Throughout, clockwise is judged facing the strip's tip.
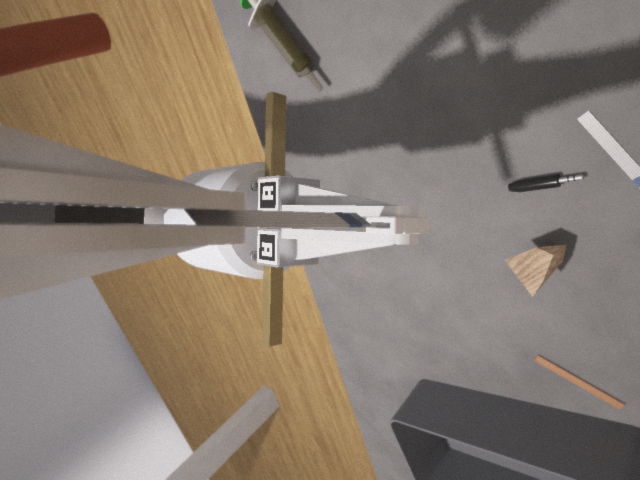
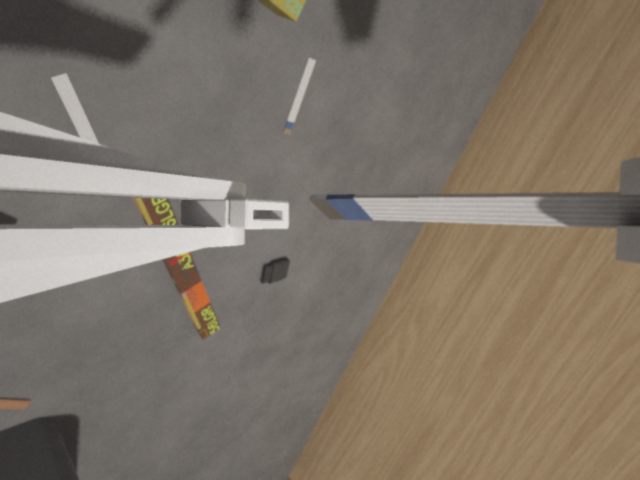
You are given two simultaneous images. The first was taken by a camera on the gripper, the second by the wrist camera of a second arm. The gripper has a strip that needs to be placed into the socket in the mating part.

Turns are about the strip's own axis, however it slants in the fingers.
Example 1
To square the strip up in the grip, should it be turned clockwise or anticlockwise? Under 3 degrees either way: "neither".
Clockwise
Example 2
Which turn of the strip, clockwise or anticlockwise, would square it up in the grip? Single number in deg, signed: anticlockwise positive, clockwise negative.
-29.7
